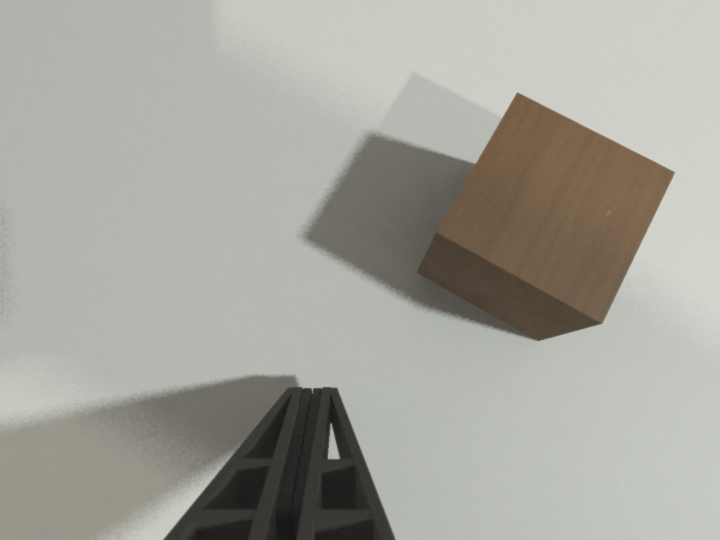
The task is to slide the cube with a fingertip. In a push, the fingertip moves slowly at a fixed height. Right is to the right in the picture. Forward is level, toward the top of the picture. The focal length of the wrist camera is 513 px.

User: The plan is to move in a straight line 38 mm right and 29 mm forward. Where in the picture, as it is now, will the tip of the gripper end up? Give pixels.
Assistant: [482, 269]

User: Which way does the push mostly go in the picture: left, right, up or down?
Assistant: right

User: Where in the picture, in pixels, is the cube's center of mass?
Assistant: [528, 229]

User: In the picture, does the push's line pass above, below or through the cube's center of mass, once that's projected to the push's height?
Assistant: Through it

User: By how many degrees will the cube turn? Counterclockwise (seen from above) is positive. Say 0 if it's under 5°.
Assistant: 0
